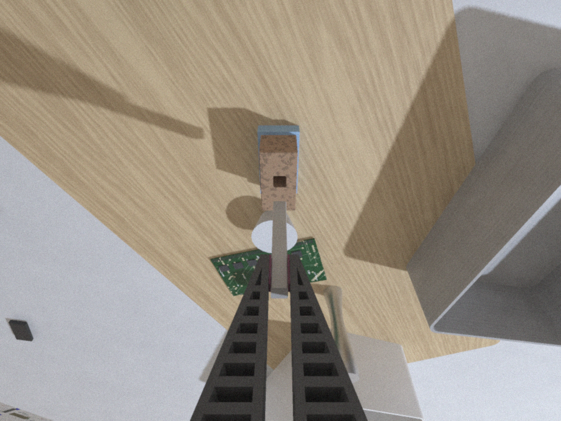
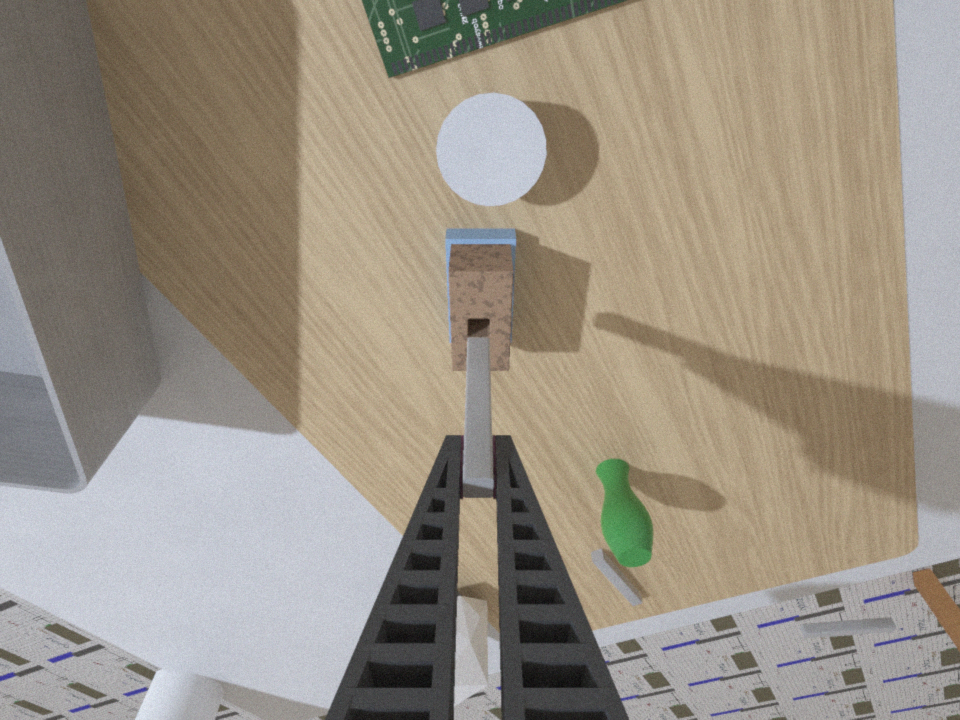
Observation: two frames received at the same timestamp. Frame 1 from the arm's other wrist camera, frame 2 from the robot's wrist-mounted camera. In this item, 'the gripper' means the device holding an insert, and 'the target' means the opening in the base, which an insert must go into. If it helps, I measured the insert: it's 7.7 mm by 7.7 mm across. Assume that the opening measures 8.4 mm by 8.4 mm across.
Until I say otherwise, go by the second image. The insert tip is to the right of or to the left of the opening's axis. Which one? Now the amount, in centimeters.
0.0 cm
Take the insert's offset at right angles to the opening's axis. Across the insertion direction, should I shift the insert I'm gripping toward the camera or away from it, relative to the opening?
I should shift it away from the camera.
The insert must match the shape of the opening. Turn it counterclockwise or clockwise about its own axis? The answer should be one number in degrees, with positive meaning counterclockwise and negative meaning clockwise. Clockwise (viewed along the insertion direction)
0
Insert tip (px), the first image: (279, 206)
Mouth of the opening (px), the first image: (279, 181)
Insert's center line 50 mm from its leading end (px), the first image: (279, 272)
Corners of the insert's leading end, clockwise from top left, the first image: (273, 201), (286, 201), (286, 211), (273, 211)
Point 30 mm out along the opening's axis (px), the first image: (279, 212)
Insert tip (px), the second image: (478, 346)
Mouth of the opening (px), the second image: (478, 328)
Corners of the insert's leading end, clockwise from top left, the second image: (467, 337), (489, 337), (489, 355), (467, 355)
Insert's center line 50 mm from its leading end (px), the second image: (478, 454)
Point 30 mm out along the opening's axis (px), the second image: (478, 378)
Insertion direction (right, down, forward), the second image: [0.00, -0.60, 0.80]
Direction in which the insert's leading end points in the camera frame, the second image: [0.00, -0.60, 0.80]
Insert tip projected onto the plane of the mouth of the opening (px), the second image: (478, 317)
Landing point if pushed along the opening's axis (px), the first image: (279, 188)
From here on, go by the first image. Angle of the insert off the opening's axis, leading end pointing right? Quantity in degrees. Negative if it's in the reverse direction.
0
